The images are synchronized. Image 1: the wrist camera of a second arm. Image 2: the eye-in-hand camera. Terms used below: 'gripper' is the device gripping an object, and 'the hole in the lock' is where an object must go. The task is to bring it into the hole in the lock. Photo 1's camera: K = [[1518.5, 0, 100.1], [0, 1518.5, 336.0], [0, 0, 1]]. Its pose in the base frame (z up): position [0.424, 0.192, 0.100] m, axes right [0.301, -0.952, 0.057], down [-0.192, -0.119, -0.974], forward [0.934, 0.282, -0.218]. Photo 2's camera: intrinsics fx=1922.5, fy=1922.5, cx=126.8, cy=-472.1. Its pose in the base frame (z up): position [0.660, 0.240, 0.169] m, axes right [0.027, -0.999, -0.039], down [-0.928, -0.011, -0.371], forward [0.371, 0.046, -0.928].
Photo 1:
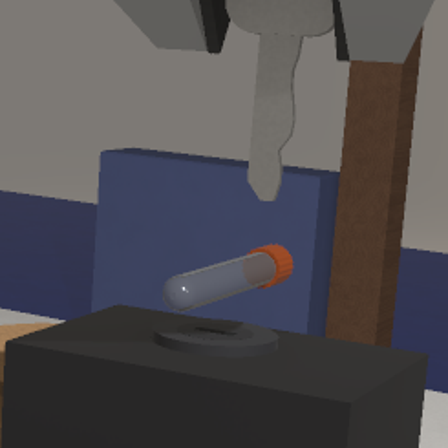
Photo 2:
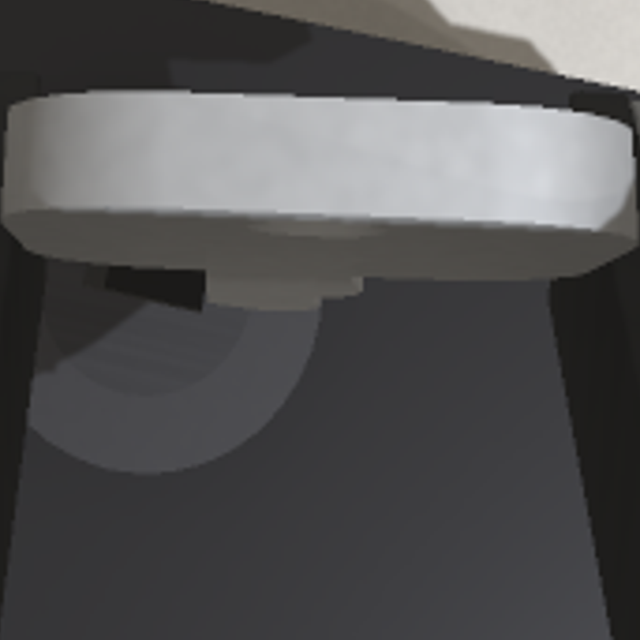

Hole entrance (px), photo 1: [215, 331]
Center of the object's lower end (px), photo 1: [267, 200]
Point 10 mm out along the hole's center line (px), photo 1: [219, 271]
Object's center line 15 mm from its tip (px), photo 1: [276, 105]
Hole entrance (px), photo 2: [145, 277]
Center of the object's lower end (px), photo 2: [278, 287]
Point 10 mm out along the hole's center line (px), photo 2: [140, 275]
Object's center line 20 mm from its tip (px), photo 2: [293, 245]
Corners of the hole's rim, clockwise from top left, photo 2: [90, 242], [209, 269], [201, 313], [81, 286]
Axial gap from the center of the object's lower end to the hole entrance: 22.3 mm
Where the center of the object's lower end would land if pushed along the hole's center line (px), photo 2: [265, 289]
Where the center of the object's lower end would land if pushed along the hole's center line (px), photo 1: [256, 337]
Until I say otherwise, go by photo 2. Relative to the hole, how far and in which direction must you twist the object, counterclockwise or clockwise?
Twist it 10° clockwise.
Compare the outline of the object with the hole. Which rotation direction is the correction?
Clockwise
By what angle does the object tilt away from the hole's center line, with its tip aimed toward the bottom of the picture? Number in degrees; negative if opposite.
4
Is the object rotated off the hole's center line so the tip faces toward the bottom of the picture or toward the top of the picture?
Down
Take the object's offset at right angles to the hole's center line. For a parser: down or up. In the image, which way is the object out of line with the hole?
down
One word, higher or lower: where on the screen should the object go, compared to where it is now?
higher
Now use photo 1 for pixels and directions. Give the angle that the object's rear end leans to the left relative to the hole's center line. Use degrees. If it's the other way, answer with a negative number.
0
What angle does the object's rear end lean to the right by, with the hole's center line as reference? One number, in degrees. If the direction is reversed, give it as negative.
0
